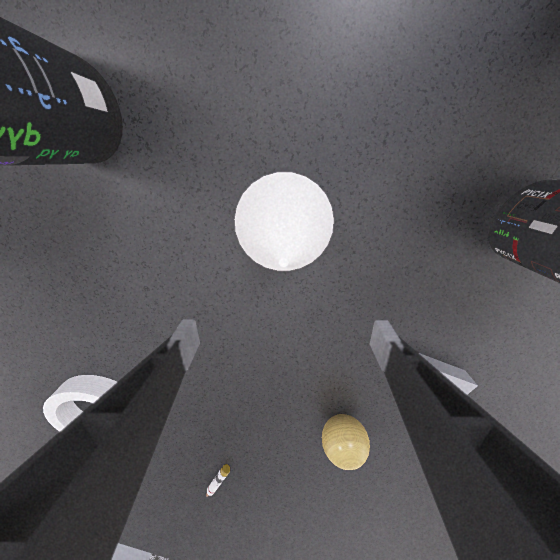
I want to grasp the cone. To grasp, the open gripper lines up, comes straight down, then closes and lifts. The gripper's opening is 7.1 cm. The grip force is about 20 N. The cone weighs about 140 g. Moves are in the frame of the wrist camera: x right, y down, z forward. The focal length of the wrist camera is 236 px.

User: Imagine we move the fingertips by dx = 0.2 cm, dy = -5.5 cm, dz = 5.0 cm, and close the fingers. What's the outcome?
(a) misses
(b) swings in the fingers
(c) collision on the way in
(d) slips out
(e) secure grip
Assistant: d

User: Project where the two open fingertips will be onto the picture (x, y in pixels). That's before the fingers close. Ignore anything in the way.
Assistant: (228, 226) and (342, 225)

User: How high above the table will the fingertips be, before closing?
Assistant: 5.3 cm

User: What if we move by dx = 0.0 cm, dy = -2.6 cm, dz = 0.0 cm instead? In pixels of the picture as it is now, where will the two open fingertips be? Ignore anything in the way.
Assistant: (198, 268) and (371, 268)

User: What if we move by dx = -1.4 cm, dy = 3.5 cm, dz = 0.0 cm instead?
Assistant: (165, 417) and (338, 419)
